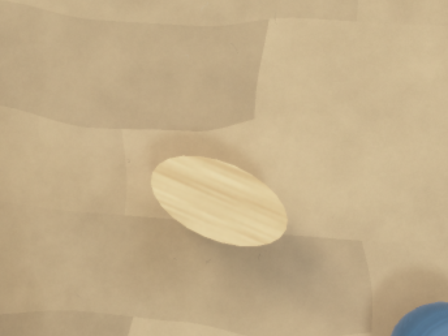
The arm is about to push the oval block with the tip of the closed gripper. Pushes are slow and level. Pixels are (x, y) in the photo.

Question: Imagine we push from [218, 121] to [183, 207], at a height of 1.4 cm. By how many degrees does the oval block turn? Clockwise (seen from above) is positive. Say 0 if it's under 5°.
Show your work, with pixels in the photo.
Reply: In the photo, it goes mostly down.
The center of mass is at [217, 200].
The push's line passes left of the center of mass.
Pushing down, left of the center of mass, turns it counterclockwise.
Answer: -53
